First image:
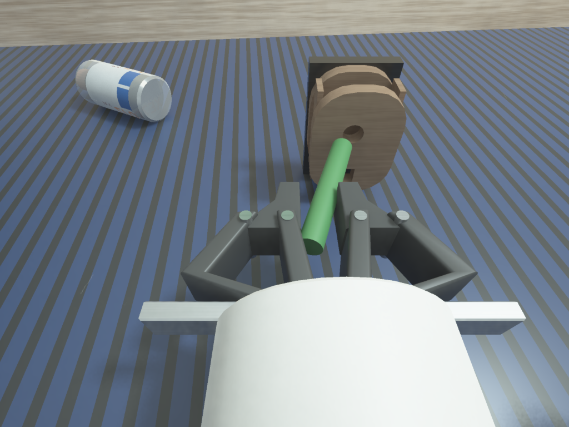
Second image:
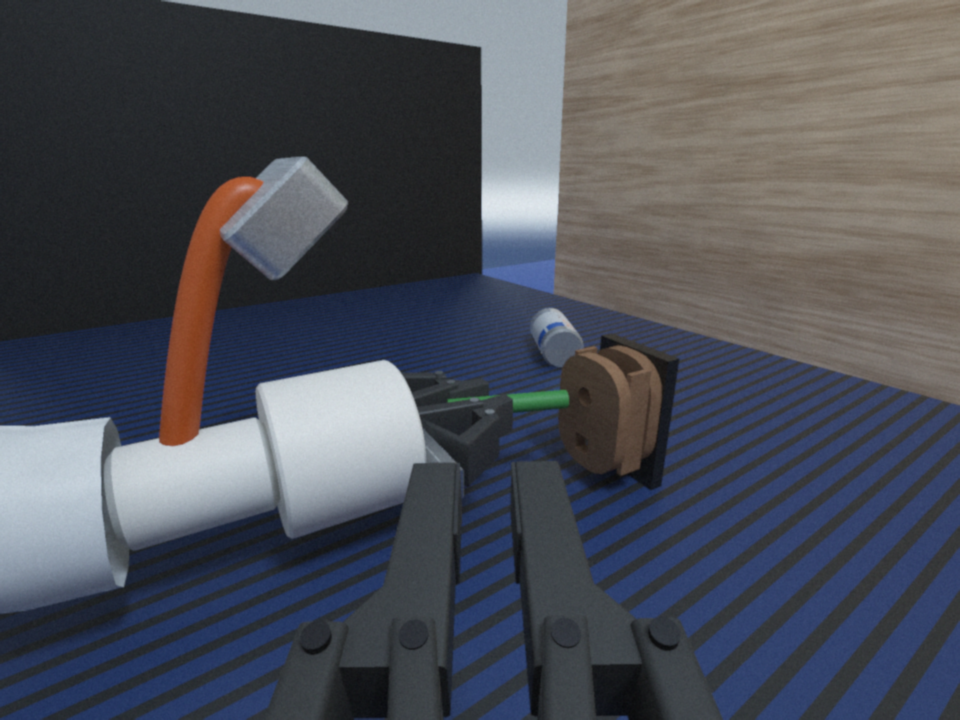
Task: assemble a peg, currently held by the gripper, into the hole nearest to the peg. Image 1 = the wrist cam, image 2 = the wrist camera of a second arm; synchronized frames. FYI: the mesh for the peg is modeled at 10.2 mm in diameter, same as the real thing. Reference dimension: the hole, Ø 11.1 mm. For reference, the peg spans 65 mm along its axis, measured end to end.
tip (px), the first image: [341, 146]
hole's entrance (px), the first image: [353, 134]
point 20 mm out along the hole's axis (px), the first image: [359, 158]
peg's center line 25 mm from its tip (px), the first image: [331, 178]
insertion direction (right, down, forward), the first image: [0.00, -0.76, 0.65]
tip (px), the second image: [565, 399]
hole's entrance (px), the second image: [584, 396]
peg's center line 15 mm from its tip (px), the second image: [539, 401]
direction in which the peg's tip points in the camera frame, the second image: [0.98, -0.07, 0.19]
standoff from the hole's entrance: 7.9 mm
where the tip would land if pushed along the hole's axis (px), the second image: [576, 396]
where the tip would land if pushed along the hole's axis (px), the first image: [340, 137]
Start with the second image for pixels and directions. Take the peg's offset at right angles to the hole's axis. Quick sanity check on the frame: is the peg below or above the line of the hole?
Above
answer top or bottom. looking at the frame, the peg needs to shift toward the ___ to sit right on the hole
bottom
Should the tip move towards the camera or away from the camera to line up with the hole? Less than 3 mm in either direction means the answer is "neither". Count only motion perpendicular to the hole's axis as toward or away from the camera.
towards
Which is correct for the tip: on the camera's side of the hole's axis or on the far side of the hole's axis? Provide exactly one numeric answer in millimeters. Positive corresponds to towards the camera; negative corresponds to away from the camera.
-6.7
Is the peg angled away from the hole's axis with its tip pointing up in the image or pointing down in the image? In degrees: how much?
10° down
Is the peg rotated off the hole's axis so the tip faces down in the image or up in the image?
down
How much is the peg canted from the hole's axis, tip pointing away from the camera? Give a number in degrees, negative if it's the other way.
-15
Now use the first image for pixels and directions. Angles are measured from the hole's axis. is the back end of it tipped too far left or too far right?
left
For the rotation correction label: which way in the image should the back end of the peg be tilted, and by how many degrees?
Right, 16°
